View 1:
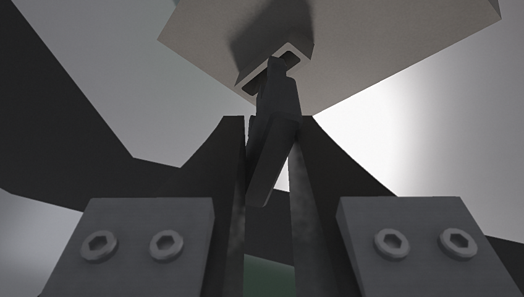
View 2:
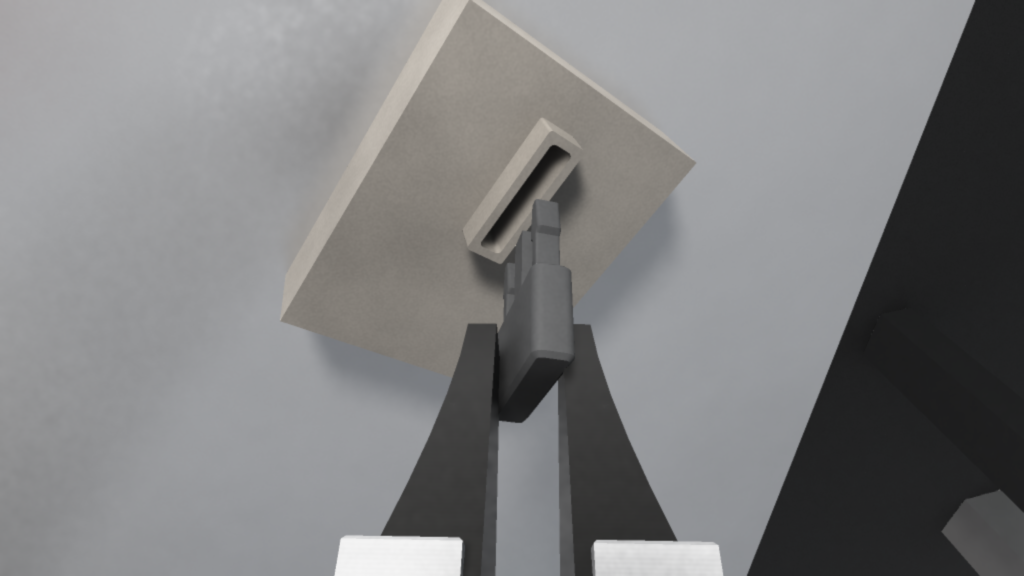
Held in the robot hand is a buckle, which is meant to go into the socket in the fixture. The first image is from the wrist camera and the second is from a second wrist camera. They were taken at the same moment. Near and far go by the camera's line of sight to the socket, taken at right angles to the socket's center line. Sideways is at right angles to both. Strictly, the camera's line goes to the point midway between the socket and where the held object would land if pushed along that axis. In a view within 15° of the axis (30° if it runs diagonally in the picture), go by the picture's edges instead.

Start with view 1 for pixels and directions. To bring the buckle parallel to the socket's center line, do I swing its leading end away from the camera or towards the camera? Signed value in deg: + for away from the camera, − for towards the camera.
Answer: -22
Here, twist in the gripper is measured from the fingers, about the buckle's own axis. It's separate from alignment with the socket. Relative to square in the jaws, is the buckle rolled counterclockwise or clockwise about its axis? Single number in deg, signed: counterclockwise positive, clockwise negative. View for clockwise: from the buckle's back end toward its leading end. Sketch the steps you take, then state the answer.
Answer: Across its leading end, its midline runs from [258, 90] to [272, 94]
Square in the fingers, that would run from [258, 92] to [272, 92]
So it's rolled about 16° clockwise
Answer: -16
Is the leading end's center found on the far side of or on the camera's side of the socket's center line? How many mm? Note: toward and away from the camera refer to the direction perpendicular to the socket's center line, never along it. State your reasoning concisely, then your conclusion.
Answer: View 1: leading end at [265, 92], socket at [268, 75]
View 2: leading end at [529, 238], socket at [524, 201]
Let g be the gap along the axis, d the offset away from view 1's camera, and s the offset to the right in view 1
s ≈ 0.9 mm
In view 1 it looks 6.0 mm out along the axis: 0.74 g + 0.67 d = 6.0
In view 2 it looks 8.4 mm out along the axis: 0.53 g - 0.7 d - 0.48 s = 8.4
Solving: g = 11.6 mm, d = -3.8 mm
Answer: 3.8 mm to the camera's side
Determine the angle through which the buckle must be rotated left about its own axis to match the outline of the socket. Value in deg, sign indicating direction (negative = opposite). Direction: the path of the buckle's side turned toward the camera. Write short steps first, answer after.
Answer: Across its leading end, its midline runs from [258, 90] to [272, 94]
Matched to the socket, that would run from [259, 88] to [271, 96]
So it's rolled about 23° left
Answer: -23
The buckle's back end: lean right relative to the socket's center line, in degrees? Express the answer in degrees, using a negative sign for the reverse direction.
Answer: +10
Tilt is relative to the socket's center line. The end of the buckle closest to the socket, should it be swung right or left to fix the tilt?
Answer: It should be swung right.
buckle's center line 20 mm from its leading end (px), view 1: [266, 124]
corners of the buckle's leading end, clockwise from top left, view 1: [269, 55], [284, 59], [262, 124], [248, 121]
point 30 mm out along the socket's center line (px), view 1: [248, 137]
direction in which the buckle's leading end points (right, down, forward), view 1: [-0.01, -0.65, 0.76]
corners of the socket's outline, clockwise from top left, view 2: [552, 142], [572, 155], [498, 254], [478, 245]
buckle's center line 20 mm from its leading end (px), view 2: [529, 309]
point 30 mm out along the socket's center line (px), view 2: [558, 268]
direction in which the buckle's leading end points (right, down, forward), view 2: [0.02, -0.84, 0.55]
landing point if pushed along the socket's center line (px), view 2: [518, 214]
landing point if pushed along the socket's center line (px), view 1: [272, 69]
